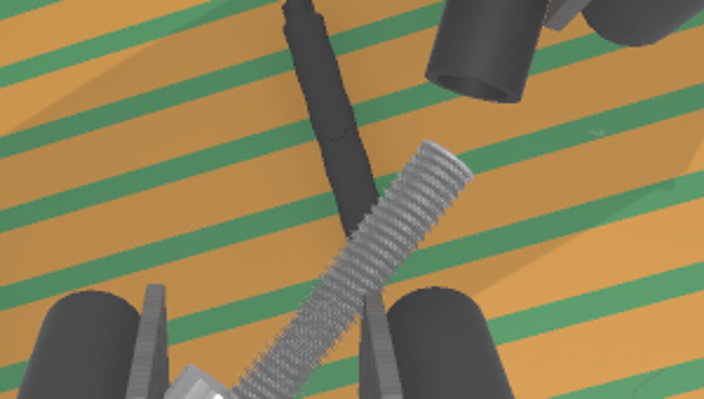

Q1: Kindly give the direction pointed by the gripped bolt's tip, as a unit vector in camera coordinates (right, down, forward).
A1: [0.62, -0.79, 0.03]
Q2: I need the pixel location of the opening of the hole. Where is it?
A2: (472, 87)
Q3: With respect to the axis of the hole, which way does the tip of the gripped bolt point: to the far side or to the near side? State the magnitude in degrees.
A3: 3° to the far side
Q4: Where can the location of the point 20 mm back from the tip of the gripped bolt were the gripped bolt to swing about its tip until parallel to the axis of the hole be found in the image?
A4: (403, 314)
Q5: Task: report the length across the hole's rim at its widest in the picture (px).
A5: 76
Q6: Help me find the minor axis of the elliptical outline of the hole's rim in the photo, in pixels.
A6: 16
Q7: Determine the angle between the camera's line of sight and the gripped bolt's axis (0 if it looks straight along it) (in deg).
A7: 79
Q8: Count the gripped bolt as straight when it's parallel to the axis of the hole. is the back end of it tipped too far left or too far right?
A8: left
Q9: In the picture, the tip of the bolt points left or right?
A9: right
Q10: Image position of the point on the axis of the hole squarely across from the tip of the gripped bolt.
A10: (452, 156)
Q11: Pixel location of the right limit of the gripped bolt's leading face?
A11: (474, 176)
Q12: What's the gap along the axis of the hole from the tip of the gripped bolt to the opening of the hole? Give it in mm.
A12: 9 mm
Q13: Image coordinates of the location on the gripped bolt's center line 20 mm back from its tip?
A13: (348, 286)
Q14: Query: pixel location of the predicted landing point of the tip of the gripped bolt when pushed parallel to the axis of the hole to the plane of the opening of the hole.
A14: (469, 89)
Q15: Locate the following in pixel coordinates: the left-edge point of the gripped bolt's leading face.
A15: (424, 139)
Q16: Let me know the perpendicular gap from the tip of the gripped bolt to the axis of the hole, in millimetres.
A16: 2
